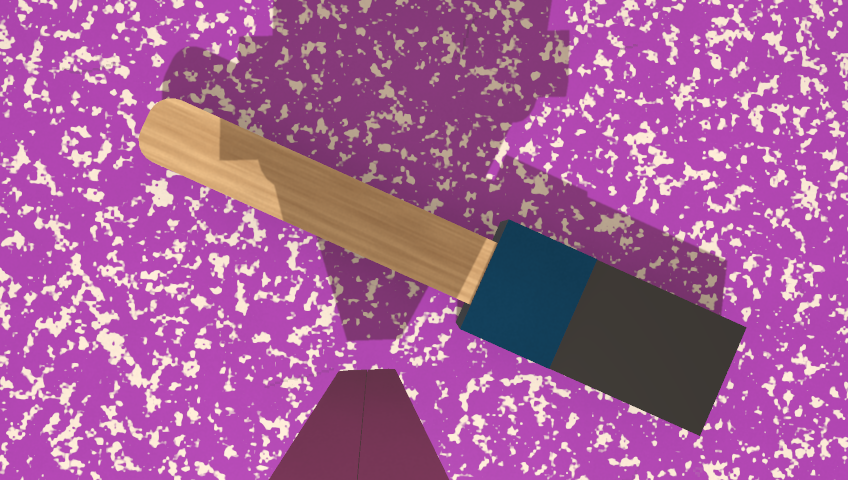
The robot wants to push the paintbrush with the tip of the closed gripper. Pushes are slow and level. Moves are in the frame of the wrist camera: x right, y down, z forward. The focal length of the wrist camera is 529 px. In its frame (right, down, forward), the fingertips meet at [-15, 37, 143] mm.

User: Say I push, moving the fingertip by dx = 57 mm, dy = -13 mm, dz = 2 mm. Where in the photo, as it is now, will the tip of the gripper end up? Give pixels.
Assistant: [576, 327]

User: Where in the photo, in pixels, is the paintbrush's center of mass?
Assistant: [470, 268]

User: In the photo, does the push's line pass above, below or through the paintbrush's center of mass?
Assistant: Below it

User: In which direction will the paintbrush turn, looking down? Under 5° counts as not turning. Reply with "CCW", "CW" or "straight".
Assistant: CCW

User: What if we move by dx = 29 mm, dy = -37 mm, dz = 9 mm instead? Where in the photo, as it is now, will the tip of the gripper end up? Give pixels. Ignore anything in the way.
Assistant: [472, 241]

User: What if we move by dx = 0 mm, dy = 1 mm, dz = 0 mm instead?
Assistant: [368, 381]

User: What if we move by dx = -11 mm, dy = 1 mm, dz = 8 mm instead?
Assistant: [334, 375]
